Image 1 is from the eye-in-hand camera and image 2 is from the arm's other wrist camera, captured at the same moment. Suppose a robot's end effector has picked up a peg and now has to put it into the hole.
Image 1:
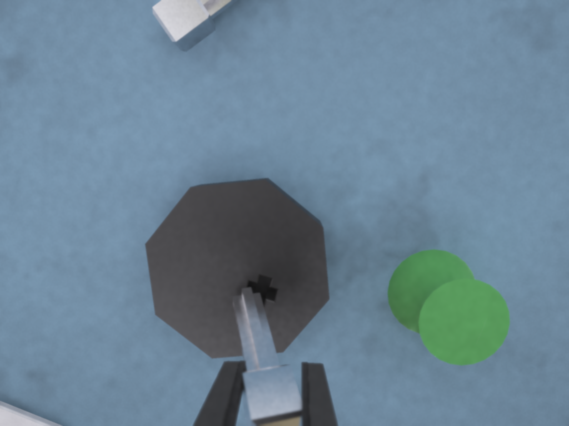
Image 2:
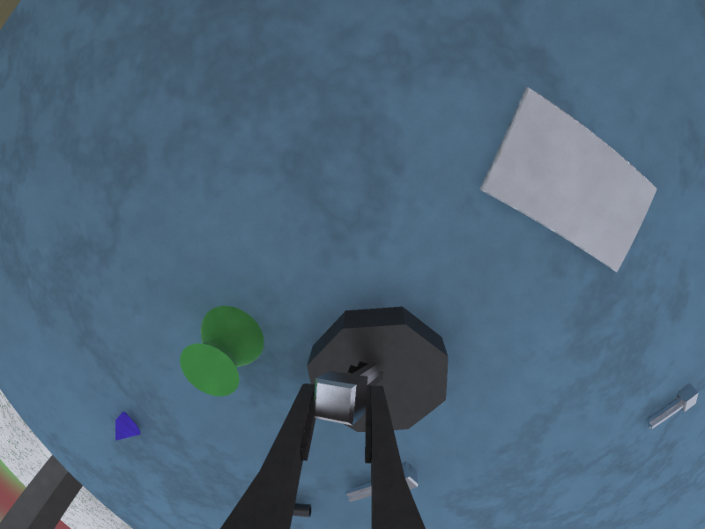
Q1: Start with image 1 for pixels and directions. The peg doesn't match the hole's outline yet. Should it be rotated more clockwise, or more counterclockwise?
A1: It should be rotated more clockwise.
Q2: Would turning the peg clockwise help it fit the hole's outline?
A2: Yes.
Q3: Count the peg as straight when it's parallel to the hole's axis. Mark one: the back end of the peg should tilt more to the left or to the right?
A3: left
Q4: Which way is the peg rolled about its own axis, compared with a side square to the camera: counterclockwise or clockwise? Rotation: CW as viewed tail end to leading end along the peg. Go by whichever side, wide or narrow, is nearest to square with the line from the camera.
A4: clockwise
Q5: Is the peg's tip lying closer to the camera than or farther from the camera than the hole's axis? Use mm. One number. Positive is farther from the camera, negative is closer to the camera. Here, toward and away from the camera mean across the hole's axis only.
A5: 2
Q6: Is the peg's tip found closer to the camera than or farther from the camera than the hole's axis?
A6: farther
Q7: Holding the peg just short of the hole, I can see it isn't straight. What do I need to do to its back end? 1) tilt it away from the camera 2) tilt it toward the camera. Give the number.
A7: 2
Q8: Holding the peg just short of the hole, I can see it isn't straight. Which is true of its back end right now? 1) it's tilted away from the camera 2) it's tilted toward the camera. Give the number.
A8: 1
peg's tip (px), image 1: (246, 297)
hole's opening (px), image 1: (261, 291)
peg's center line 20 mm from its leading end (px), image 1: (258, 349)
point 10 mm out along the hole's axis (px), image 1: (258, 302)
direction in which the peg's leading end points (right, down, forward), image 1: [-0.24, -0.54, 0.81]
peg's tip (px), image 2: (372, 373)
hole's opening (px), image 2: (361, 372)
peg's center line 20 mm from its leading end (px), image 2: (357, 384)
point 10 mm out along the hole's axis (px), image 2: (360, 389)
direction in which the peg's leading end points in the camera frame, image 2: [0.30, 0.12, 0.95]
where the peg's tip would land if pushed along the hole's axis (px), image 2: (372, 370)
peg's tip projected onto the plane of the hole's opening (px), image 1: (246, 294)
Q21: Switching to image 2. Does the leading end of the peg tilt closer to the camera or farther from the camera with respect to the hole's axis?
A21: farther
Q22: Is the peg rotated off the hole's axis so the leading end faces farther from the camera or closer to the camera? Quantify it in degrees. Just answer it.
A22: 26.3° farther
